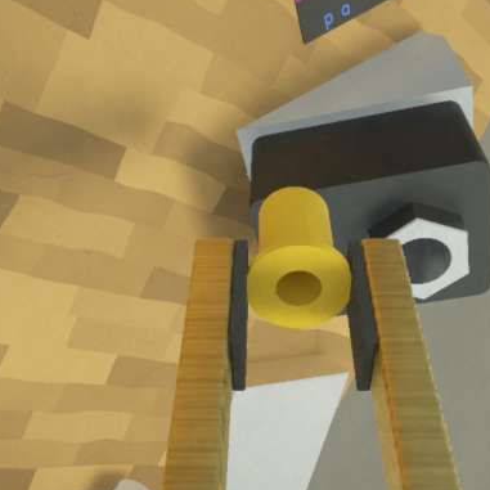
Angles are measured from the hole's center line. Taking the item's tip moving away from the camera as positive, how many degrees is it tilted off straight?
2°
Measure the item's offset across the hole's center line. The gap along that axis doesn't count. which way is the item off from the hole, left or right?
left
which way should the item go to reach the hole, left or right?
right
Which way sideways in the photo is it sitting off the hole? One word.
left
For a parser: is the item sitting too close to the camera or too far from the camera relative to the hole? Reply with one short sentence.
It is too close to the camera.
